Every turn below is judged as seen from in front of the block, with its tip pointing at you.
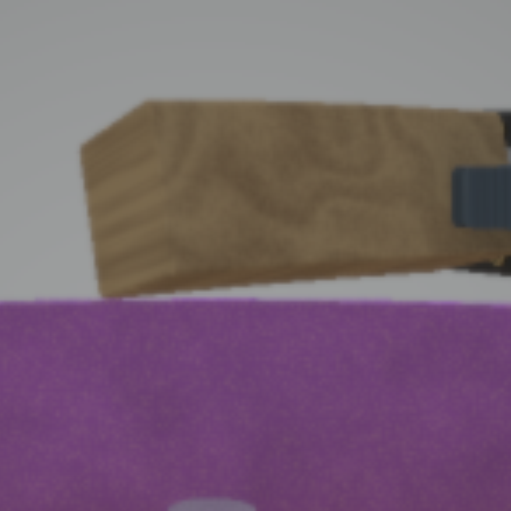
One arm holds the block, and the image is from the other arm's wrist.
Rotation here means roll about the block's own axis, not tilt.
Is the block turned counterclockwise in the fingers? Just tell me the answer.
Yes

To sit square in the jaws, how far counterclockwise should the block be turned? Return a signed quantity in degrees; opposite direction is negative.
-13
